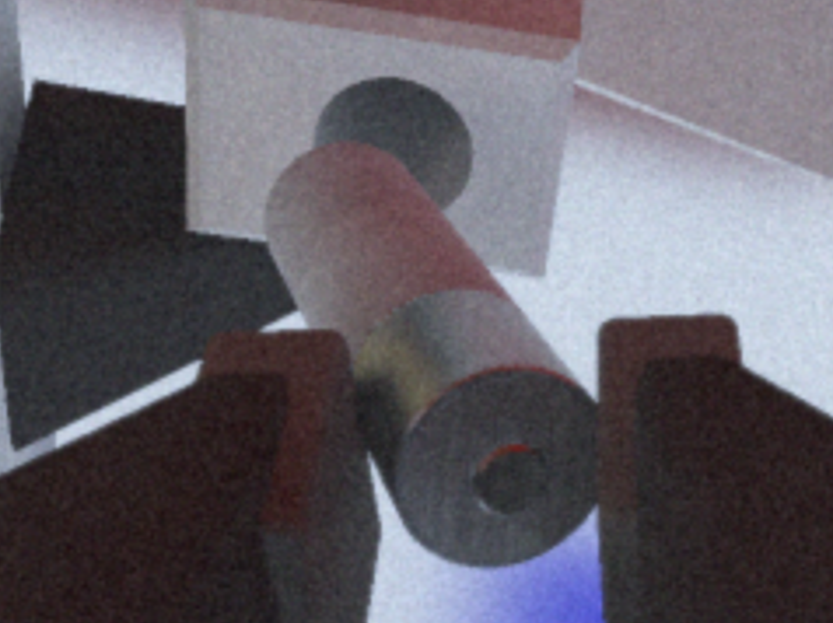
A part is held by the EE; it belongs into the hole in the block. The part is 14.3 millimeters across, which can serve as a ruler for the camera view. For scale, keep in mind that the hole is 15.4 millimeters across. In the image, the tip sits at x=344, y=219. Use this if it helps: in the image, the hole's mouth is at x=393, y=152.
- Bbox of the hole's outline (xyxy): [313, 77, 473, 222]
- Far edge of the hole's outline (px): x=377, y=219
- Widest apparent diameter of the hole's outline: 162 px
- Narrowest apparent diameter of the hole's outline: 142 px
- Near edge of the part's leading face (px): x=356, y=141
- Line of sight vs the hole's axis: 28°
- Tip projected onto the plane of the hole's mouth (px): x=363, y=145

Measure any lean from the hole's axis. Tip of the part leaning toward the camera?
No

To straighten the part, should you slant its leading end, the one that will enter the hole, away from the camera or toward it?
toward

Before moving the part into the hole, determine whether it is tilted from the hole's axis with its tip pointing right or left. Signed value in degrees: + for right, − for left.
-16
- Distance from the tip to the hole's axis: 2.9 mm
